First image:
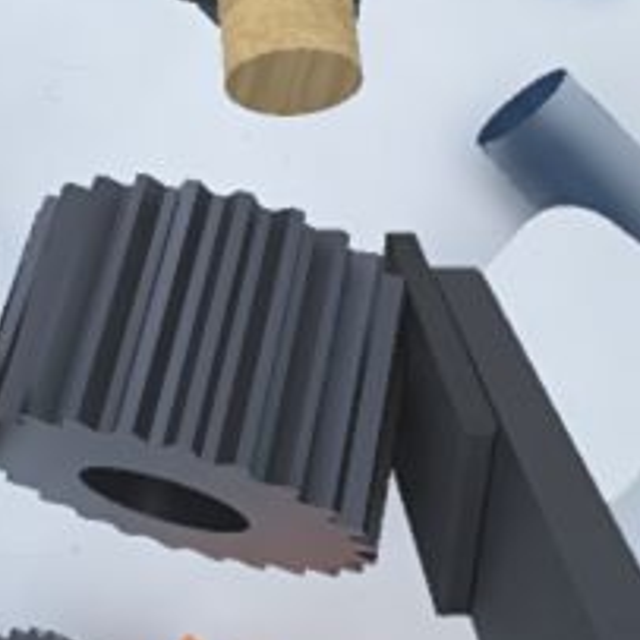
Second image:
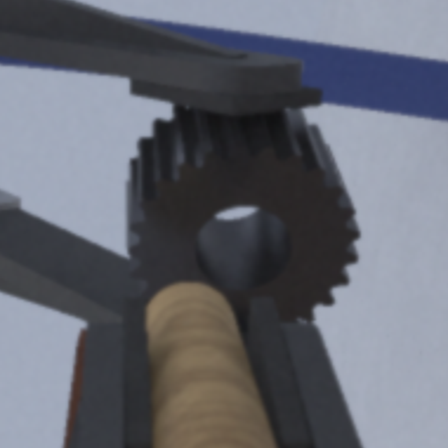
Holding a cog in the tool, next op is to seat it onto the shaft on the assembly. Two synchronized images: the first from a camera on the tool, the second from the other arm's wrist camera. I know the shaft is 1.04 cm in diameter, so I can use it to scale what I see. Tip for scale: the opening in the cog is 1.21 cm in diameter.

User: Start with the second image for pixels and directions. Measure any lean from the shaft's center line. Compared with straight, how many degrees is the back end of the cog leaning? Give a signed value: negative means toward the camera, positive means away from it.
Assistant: -16°

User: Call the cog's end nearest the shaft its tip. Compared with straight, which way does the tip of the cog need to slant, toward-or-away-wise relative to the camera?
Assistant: Toward the camera

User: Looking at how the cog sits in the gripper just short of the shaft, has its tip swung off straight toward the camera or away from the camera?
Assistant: Its tip has swung 16° away from the camera.

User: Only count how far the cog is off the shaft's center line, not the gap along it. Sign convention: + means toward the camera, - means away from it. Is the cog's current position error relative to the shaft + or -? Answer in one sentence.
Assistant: The error is +.

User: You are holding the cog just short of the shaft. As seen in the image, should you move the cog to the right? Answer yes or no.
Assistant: No

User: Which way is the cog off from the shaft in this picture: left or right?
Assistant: right

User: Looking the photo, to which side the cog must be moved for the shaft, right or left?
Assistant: Left

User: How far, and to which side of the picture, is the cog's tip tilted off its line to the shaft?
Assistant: 5° to the left

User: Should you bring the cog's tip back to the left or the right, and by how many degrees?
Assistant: The right, 5°

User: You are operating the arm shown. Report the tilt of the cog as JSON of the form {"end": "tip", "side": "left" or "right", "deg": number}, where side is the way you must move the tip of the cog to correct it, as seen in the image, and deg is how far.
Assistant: {"end": "tip", "side": "right", "deg": 5}
